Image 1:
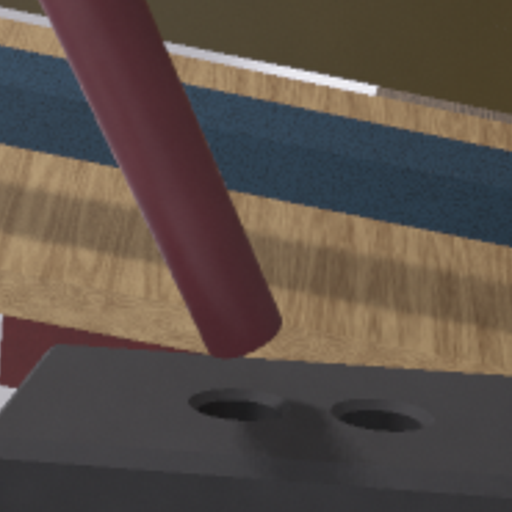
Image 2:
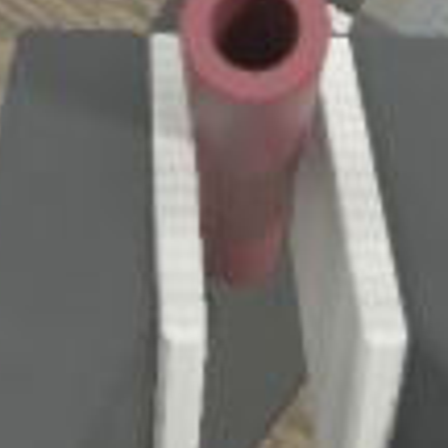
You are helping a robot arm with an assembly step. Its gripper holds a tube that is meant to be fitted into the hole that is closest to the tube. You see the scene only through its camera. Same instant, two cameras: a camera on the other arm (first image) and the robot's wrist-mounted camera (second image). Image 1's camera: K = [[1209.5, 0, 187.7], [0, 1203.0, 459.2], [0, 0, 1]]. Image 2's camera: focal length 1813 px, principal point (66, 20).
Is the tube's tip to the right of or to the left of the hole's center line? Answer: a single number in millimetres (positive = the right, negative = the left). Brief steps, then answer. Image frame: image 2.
Leading end at (240, 252), hole at (236, 226)
Gap along the axis ≈ 6.5 mm
Pushed straight in, it lands at (236, 227)
Its miss has a component of 0.1 px to the left
Scale that way ≈ 9.27 px/mm
Offset = 0.1 / 9.27 = 0.0 mm
Answer: 0.0
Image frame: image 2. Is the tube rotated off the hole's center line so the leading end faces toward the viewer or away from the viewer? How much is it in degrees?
Away, 30°
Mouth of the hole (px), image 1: (239, 404)
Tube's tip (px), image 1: (244, 333)
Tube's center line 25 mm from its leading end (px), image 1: (126, 73)
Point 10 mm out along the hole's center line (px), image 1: (246, 294)
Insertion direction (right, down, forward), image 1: [-0.04, 0.93, 0.36]
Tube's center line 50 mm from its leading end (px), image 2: (244, 190)
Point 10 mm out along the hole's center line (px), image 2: (241, 265)
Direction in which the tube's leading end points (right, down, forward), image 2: [0.09, 0.22, 0.97]
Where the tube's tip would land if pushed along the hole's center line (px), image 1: (239, 404)
